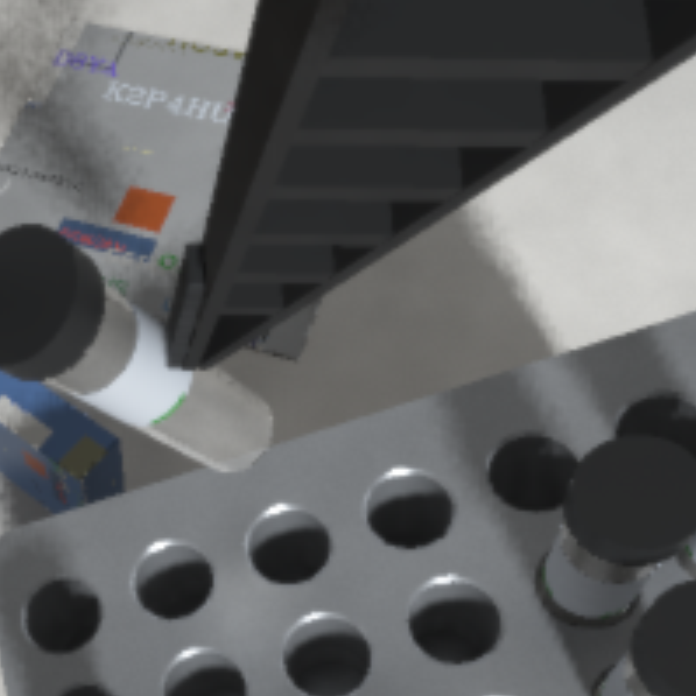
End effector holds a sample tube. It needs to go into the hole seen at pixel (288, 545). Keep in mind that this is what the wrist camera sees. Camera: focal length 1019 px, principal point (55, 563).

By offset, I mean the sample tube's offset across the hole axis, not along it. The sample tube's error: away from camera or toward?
Away from the camera.
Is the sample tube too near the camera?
No
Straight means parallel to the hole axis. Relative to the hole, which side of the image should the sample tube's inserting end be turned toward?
Left
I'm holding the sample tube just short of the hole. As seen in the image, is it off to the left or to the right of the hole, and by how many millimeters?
To the left, 5.4 mm
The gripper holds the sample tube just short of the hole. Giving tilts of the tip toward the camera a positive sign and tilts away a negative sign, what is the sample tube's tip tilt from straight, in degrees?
-9°
